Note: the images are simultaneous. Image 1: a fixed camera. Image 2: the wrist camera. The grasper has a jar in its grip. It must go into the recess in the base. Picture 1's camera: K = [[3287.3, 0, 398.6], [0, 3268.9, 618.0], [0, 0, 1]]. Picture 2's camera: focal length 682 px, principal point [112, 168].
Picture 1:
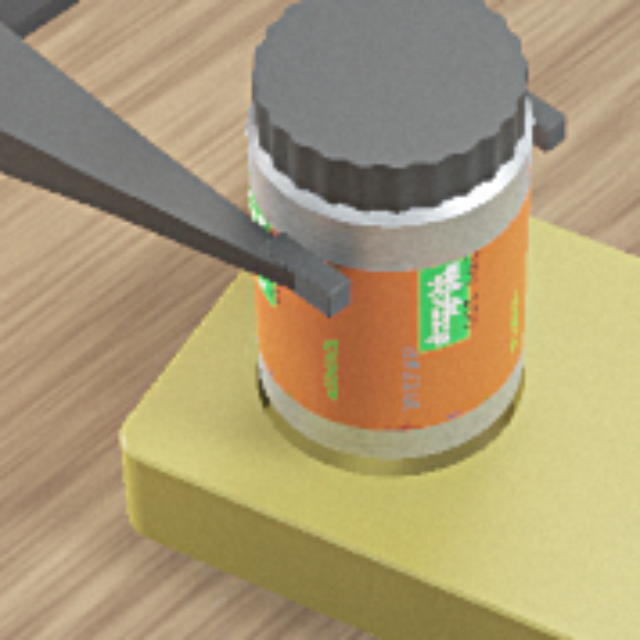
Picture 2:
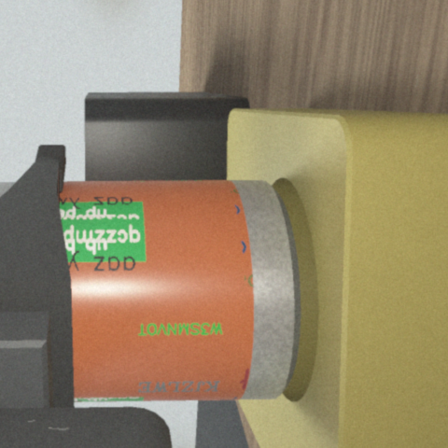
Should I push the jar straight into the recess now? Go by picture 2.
Yes. It's lined up and straight, so guide it straight in.
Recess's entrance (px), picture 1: [390, 374]
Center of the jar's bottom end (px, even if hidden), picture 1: [391, 364]
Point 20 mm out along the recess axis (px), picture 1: [390, 309]
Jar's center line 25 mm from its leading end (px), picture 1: [390, 282]
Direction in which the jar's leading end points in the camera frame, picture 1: [0.00, 0.60, 0.80]
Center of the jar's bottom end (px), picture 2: [271, 286]
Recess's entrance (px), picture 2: [283, 286]
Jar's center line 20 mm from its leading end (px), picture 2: [193, 287]
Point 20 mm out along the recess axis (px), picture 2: [205, 287]
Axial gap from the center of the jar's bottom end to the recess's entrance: 3.0 mm
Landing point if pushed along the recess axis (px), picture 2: [283, 286]
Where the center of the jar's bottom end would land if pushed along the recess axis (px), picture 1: [391, 374]
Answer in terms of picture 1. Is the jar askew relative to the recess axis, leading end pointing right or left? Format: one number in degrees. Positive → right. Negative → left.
0.0
